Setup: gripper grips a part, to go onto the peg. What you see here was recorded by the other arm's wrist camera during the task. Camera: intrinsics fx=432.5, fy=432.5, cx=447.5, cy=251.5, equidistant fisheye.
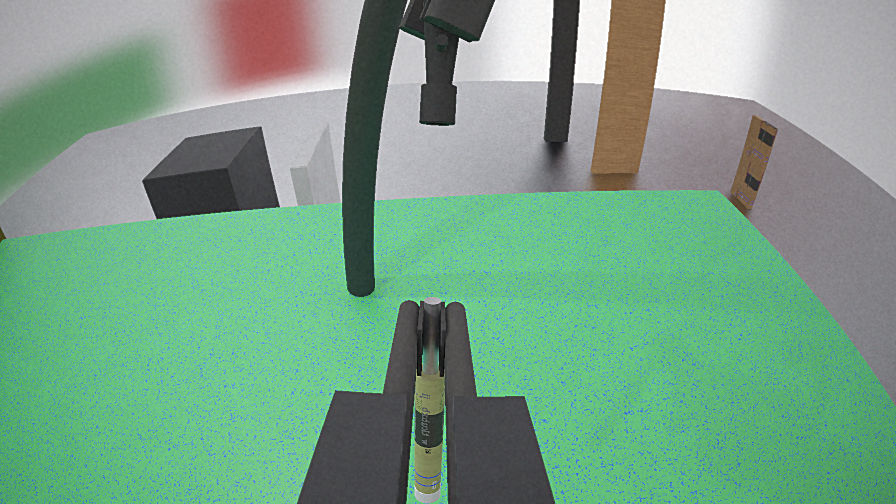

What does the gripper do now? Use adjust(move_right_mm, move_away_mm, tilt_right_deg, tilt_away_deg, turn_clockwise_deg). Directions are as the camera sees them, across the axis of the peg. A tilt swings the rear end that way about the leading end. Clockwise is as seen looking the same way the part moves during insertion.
adjust(0.6, 1.6, -1, -9, 0)
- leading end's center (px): x=437, y=123
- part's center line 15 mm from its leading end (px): x=439, y=80
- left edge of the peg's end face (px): x=424, y=300
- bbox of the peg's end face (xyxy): [424, 297, 441, 304]
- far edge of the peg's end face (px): x=432, y=297
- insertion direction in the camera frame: [-0.04, 0.94, 0.33]
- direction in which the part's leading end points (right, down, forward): [-0.05, 0.98, 0.18]
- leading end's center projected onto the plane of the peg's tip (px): x=430, y=302
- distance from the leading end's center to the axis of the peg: 2 mm
